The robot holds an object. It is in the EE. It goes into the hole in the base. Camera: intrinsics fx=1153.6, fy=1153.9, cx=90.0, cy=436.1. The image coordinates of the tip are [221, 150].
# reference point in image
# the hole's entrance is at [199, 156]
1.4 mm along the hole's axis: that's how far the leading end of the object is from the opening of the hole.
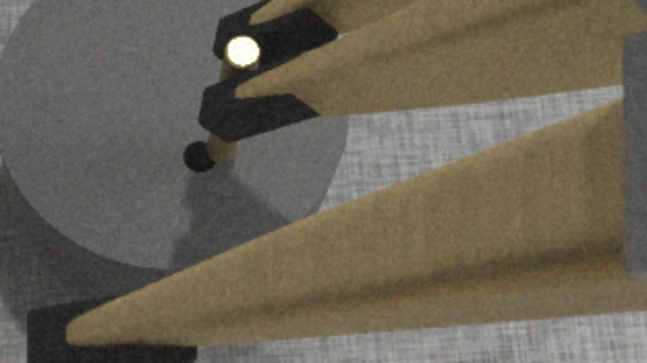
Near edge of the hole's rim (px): [196, 172]
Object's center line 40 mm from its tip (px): [239, 65]
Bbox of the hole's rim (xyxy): [183, 141, 216, 172]
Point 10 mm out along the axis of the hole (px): [203, 138]
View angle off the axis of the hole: 26°
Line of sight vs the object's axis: 27°
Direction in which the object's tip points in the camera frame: [0.01, 0.21, 0.98]
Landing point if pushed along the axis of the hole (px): [220, 153]

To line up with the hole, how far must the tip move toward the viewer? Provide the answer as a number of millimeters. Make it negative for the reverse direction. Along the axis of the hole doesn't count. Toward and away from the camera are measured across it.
+2.0

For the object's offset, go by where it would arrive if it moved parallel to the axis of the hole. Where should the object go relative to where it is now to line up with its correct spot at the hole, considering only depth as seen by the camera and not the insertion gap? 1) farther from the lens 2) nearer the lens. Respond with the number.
2

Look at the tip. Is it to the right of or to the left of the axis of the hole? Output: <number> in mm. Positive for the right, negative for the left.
+4.9

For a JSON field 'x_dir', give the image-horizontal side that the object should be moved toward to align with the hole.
left
